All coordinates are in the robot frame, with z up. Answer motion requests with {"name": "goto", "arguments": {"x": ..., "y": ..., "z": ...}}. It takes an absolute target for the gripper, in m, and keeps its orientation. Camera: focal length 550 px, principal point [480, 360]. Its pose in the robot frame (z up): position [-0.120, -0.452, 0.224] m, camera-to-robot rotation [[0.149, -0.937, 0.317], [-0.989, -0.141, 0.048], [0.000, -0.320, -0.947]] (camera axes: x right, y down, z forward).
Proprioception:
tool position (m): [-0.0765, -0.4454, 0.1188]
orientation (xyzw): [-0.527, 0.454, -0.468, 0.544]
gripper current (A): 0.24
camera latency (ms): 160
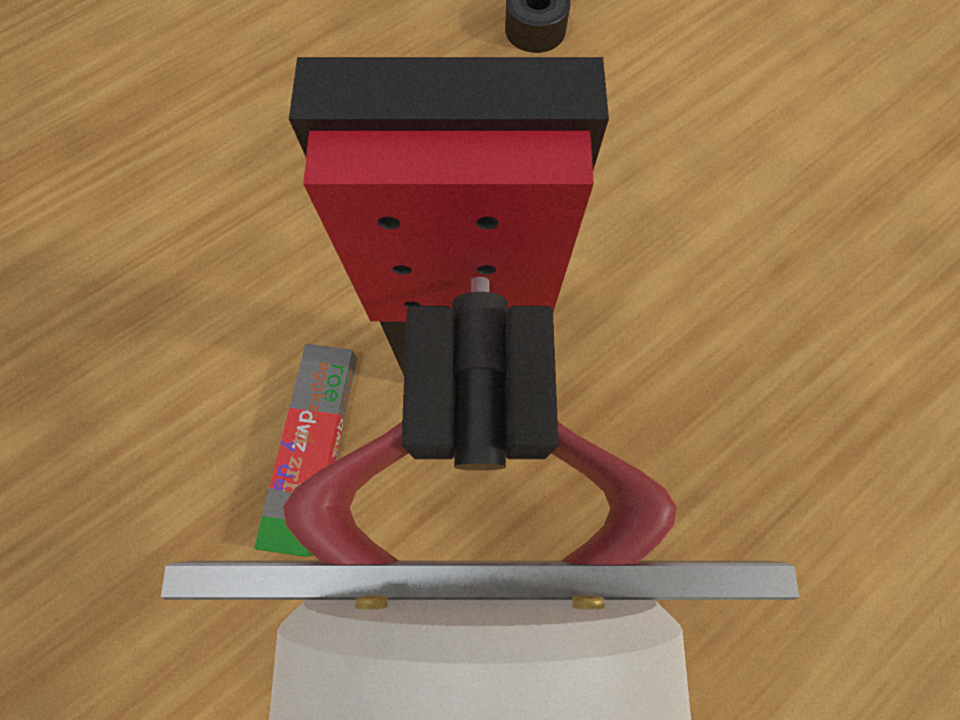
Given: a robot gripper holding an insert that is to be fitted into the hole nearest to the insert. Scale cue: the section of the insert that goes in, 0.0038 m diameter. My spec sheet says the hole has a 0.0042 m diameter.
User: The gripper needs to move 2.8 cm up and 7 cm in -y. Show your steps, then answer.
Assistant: Now at [-0.0765, -0.4454, 0.1188]
Move by [0.0000, -0.0700, 0.0280]
x: -0.0765 + 0.0000 = -0.0765
y: -0.4454 - 0.0700 = -0.5154
z: 0.1188 + 0.0280 = 0.1468
Final answer: {"name": "goto", "arguments": {"x": -0.0765, "y": -0.5154, "z": 0.1468}}
